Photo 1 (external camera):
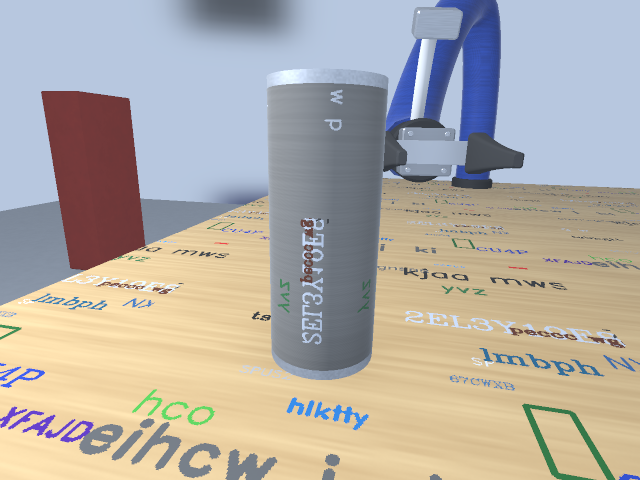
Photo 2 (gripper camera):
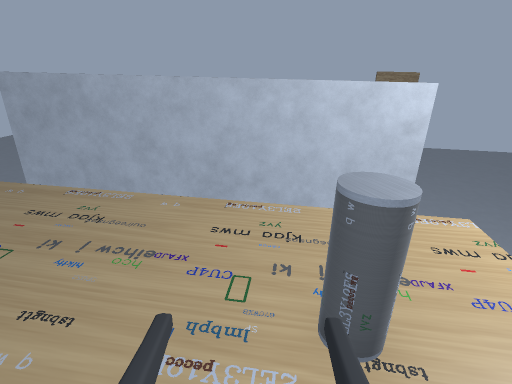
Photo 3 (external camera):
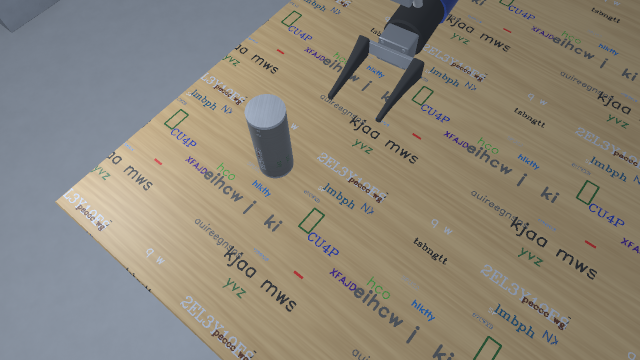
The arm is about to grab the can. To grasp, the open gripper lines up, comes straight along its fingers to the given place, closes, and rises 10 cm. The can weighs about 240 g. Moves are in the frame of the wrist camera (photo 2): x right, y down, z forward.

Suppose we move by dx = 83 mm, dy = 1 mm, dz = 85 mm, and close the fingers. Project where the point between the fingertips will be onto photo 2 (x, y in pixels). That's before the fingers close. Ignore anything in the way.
(363, 272)

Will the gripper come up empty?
No
